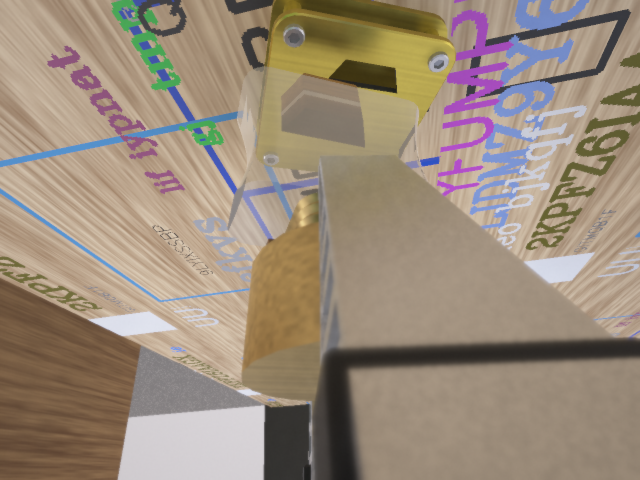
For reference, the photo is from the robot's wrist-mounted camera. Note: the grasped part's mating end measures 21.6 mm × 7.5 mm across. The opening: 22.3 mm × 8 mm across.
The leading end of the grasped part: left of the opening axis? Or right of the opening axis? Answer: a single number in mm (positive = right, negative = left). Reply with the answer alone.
-11.3
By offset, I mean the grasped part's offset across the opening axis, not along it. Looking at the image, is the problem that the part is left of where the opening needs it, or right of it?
It's left of it.
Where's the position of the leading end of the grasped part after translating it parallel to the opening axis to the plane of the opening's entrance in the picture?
[322, 61]
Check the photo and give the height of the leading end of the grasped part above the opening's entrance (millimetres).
12.3
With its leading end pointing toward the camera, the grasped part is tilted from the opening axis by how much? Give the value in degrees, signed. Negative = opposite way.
-3
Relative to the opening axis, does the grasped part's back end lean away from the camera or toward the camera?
toward
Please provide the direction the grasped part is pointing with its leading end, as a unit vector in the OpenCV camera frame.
[-0.05, -0.83, 0.55]
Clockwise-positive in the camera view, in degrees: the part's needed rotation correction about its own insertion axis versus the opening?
-4°
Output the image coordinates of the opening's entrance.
[366, 76]
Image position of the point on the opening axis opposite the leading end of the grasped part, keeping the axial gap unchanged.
[371, 105]
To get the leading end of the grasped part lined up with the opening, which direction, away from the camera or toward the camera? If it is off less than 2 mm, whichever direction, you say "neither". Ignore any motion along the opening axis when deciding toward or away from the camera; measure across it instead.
away
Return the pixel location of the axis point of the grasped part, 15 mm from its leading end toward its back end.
[329, 130]
